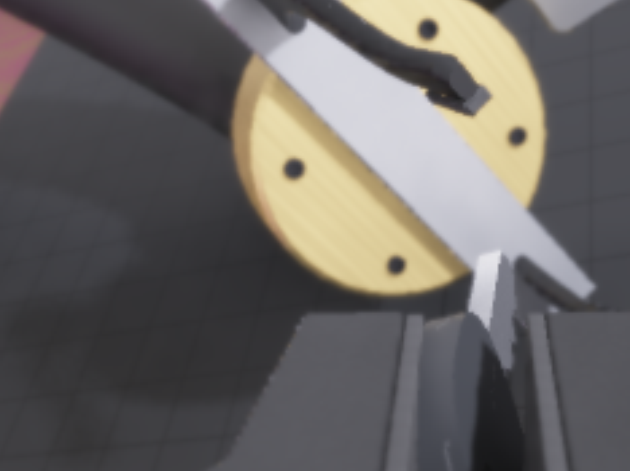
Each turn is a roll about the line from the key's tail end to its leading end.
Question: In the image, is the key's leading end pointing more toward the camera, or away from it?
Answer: Away

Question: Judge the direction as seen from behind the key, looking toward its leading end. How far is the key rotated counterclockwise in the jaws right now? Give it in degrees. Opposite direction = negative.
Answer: 17.8
